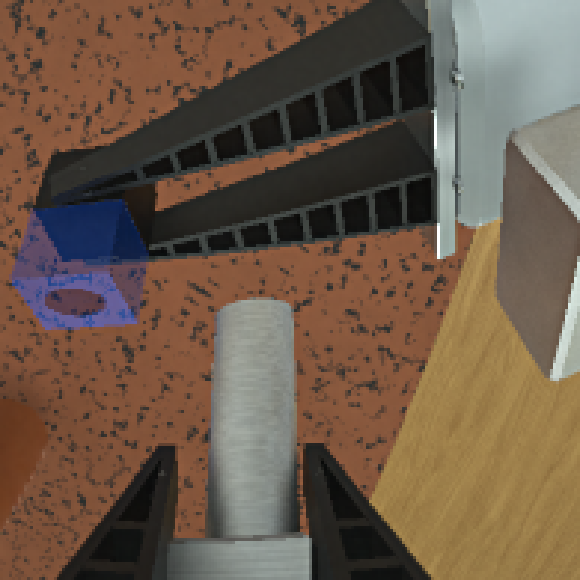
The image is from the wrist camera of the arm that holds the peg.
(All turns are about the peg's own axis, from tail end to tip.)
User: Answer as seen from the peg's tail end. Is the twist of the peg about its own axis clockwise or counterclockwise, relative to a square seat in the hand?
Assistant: counterclockwise
